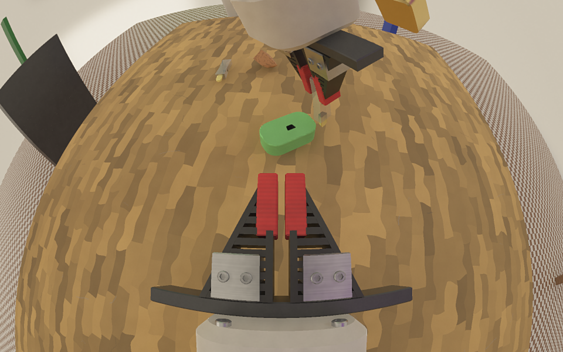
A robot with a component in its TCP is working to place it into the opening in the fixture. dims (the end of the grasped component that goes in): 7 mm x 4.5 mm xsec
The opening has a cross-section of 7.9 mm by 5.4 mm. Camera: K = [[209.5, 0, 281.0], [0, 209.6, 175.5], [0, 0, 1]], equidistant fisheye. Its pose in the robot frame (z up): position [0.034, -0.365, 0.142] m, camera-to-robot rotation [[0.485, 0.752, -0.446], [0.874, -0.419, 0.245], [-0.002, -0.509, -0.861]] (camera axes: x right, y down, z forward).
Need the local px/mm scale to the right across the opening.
1.2
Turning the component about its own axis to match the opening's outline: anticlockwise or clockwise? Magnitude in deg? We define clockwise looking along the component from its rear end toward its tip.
Can't tell exactly from this view: probably between 17° clockwise and 22° anticlockwise. I'd look again from closer, or from another side.
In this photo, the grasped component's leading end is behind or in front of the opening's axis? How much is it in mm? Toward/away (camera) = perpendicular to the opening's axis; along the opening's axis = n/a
5.3 mm behind
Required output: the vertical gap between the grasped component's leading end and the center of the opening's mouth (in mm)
2.2
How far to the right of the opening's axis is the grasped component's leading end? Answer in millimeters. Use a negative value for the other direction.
26.8
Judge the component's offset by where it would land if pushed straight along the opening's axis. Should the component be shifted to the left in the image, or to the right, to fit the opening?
It should be shifted to the left.
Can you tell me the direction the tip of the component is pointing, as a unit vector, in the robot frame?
[0.09, 0.15, -0.98]
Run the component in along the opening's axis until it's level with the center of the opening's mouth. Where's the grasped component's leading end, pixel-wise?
(322, 127)
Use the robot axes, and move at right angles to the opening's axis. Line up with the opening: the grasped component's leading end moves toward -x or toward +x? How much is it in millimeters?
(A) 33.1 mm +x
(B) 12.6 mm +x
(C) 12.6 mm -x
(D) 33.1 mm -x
C
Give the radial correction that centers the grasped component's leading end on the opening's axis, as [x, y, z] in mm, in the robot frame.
[-12.6, -24.3, 0.0]
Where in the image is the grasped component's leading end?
(322, 125)
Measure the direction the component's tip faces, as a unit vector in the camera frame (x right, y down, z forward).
[0.18, 0.50, 0.85]
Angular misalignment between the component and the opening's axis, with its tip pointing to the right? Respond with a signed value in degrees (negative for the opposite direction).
10
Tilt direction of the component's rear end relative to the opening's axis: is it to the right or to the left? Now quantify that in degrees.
10° left
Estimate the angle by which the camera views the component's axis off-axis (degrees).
44
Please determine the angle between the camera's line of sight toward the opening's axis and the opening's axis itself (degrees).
44
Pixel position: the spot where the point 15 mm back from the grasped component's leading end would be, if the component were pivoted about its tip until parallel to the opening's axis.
(325, 112)
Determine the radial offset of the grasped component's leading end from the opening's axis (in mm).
27.3
